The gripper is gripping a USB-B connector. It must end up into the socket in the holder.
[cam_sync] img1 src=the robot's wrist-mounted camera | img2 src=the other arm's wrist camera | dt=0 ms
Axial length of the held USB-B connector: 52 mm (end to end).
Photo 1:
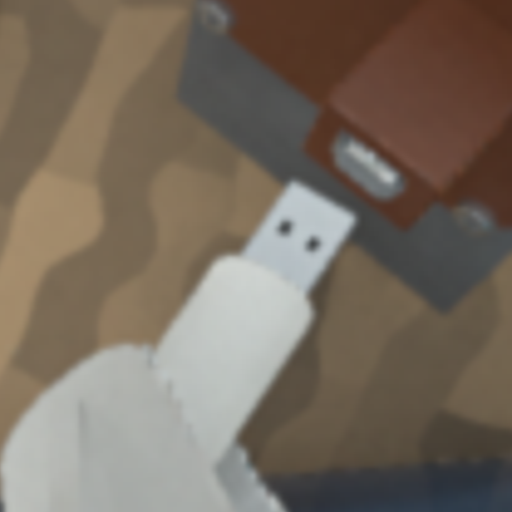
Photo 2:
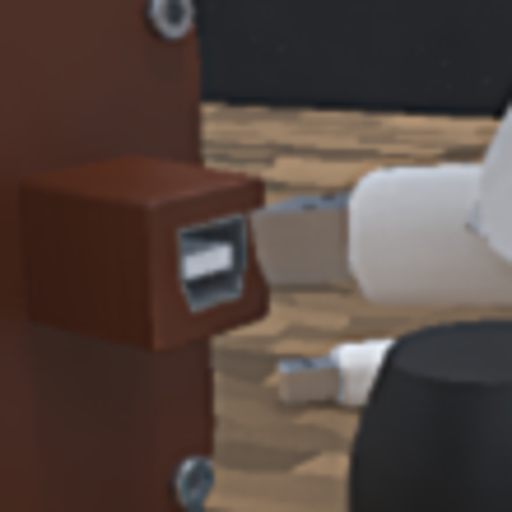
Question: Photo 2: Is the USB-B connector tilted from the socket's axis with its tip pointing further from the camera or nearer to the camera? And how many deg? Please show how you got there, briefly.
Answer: If it were straight, the USB-B connector would be seen about 48° from end-on
It's seen about 54° from end-on
Its tail end leans 54 - 48 = 6° further from the camera, so its tip points nearer to the camera
Final answer: 6 degrees nearer
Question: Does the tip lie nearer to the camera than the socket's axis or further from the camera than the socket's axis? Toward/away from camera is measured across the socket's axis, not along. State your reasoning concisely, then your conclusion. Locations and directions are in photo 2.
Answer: Photo 2: tip at [277, 240], socket at [213, 263]
Photo 1: tip at [317, 212], socket at [366, 169]
Let g be the gap along the axis, d the offset away from photo 2's camera, and s the offset downward in photo 2
s ≈ -3.4 mm
In photo 2 it looks 5.6 mm out along the axis: 0.72 g + 0.7 d + 0.01 s = 5.6
In photo 1 it looks -0.7 mm across the axis (right is positive): 0.97 d - 0.25 s = -0.7
Solving: g = 9.4 mm, d = -1.6 mm
Final answer: Nearer
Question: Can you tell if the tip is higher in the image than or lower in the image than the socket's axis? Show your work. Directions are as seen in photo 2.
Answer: Tip at [277, 240], socket at [213, 263]
Gap along the axis ≈ 9.4 mm
Pushed straight in, it lands at [209, 228]
Its miss has a component of 33.4 px toward the top of the picture
Scale that way ≈ 9.87 px/mm
Offset = 33.4 / 9.87 = 3.4 mm
Final answer: Higher
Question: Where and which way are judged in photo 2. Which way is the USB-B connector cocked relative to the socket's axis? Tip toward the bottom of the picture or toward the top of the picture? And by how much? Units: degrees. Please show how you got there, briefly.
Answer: Tip at [277, 240]
20 mm back along its center line: [453, 235]
If it were straight, that would be at [437, 270]
The difference has a component of 37.6 px toward the top of the picture
At about 10.79 px/mm, that's 37.6 / 10.79 = 3.5 mm
Its tail end leans asin(3.5 / 20) = 10° that way, so its tip points toward the bottom of the picture
Final answer: 10 degrees down
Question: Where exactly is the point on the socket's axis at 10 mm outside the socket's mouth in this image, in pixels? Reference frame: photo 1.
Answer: [309, 229]
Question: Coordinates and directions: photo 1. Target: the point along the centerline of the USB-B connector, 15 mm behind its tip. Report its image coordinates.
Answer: [248, 313]
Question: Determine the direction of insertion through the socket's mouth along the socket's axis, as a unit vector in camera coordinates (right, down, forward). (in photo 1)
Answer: [0.69, -0.72, 0.11]
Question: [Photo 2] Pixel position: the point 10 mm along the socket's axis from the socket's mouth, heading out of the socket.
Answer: [286, 277]
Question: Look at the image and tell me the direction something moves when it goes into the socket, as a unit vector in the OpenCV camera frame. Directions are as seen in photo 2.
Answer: [-0.82, -0.13, 0.55]
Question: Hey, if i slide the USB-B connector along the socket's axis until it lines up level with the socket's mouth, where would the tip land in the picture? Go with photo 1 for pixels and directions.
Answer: [370, 154]
